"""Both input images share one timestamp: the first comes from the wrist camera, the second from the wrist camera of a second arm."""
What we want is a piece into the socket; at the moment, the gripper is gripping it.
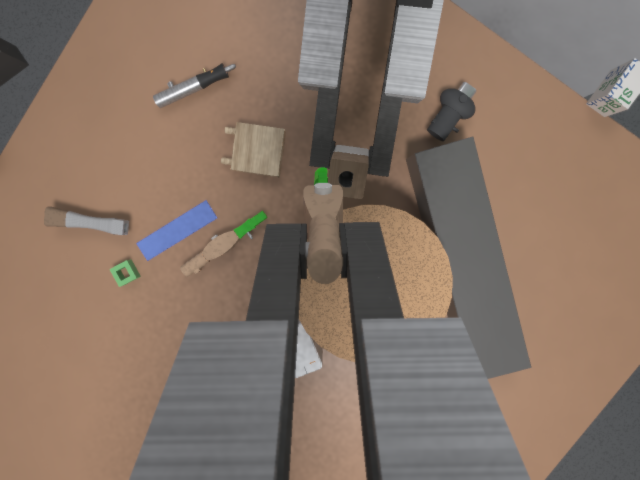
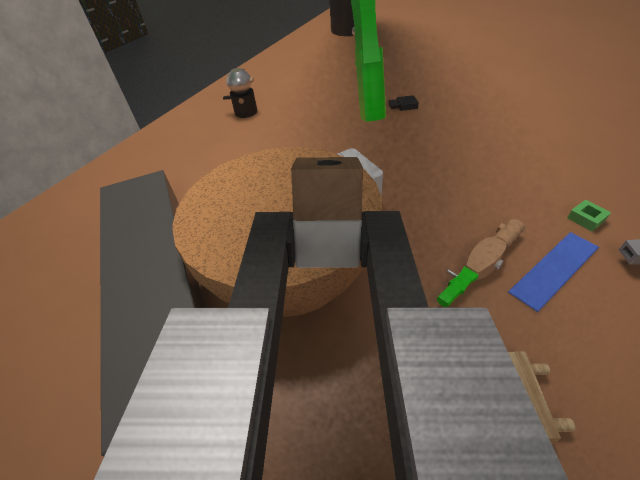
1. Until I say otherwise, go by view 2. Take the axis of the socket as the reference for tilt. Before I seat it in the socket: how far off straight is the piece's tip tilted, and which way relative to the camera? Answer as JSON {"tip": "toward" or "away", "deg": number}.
{"tip": "away", "deg": 4}
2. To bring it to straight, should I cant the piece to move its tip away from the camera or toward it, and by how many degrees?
Tip toward the camera, 4°
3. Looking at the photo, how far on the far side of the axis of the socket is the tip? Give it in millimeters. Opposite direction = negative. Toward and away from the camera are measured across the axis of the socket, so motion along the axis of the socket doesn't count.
-3.9
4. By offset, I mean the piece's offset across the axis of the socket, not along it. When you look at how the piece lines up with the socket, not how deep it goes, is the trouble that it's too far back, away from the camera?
No
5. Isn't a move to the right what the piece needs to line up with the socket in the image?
No
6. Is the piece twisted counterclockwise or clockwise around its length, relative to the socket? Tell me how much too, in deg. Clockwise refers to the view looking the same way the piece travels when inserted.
7 deg counterclockwise
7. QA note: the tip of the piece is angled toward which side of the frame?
Right
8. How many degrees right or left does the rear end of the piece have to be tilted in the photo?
7° right.
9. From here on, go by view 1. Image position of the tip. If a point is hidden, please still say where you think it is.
(322, 175)
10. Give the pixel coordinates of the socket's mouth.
(347, 179)
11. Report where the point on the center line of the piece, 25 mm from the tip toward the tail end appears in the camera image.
(322, 191)
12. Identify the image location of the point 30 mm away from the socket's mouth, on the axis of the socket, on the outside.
(343, 201)
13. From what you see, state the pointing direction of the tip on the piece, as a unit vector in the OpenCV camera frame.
[0.00, -0.44, 0.90]
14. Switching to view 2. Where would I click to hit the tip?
(371, 119)
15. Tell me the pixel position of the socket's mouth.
(327, 162)
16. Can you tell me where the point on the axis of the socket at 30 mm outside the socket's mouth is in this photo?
(326, 47)
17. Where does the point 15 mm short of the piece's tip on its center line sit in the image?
(367, 56)
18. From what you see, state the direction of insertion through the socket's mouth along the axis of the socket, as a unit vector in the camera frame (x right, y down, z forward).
[0.01, 0.93, 0.38]
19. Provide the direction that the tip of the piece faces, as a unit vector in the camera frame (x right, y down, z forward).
[0.13, 0.89, 0.43]
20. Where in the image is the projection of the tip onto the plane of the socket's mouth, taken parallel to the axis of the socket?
(369, 165)
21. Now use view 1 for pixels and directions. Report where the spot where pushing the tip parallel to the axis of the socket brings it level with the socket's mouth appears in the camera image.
(325, 167)
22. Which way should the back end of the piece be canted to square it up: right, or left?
It should be canted left.
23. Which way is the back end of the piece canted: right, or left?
It's canted right.
